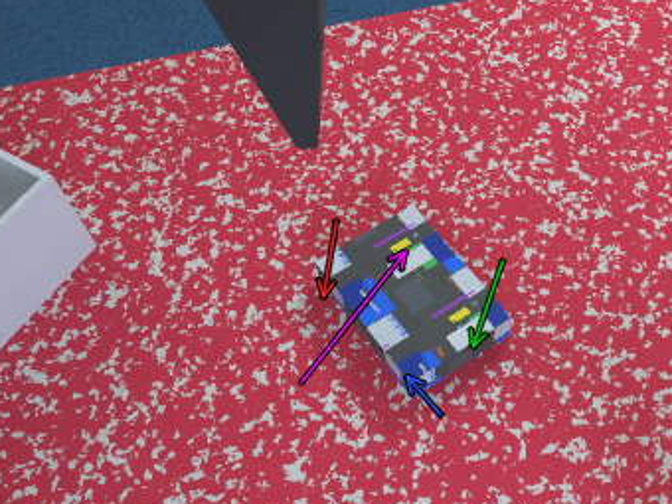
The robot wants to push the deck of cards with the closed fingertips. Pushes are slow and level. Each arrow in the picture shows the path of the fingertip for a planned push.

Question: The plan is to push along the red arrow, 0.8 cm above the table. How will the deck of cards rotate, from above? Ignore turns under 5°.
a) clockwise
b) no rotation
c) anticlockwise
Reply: c
